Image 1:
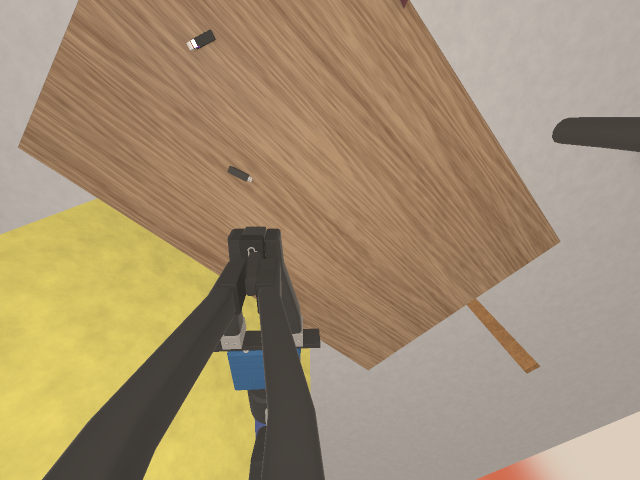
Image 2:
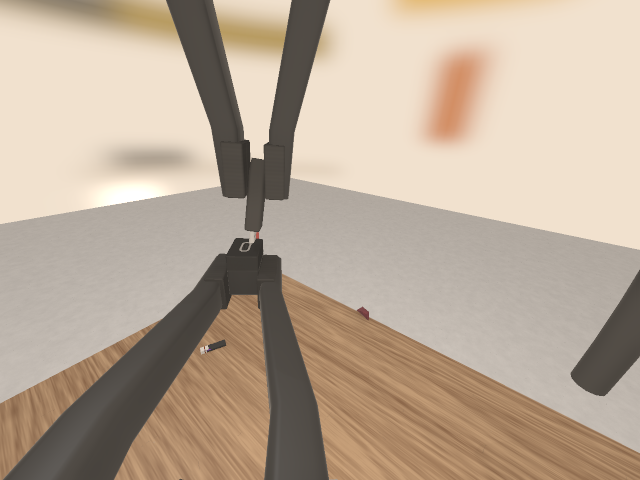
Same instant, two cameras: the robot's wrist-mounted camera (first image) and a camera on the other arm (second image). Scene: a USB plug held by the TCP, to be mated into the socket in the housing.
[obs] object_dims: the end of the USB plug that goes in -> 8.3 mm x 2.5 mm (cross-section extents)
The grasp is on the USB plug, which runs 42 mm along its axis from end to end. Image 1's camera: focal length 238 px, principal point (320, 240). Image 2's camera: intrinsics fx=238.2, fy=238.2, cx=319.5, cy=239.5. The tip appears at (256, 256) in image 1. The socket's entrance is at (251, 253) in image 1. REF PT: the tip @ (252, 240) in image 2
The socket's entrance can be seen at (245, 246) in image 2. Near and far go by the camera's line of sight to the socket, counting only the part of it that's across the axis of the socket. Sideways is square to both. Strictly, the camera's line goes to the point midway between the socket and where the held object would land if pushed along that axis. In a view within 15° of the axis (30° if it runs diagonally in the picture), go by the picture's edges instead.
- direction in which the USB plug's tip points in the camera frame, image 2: [-0.17, 0.94, 0.29]

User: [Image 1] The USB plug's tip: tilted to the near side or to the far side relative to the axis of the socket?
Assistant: far side

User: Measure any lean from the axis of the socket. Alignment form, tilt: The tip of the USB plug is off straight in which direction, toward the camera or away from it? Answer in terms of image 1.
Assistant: The tip is off straight by 9.4° away from the camera.

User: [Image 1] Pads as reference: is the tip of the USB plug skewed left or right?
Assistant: left
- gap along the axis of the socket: 4 mm
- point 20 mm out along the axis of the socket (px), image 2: (243, 211)
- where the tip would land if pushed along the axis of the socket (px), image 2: (252, 246)

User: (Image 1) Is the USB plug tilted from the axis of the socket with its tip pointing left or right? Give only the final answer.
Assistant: left
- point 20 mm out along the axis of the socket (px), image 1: (246, 269)
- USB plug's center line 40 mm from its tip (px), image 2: (259, 162)

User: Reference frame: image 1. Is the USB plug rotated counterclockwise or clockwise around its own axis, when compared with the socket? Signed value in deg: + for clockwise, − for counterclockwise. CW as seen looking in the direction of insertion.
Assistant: 0.0

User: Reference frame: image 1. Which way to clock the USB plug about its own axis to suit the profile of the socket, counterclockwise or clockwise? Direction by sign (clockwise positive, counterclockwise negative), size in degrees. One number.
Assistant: 0.0

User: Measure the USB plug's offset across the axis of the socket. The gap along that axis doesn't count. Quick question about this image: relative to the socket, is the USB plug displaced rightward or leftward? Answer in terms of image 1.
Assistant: It's displaced rightward.
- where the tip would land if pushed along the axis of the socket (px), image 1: (257, 253)
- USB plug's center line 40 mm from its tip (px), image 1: (252, 285)

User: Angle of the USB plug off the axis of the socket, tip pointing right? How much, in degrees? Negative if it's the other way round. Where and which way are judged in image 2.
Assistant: -7.6

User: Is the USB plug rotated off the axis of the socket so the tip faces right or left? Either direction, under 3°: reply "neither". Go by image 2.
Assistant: left
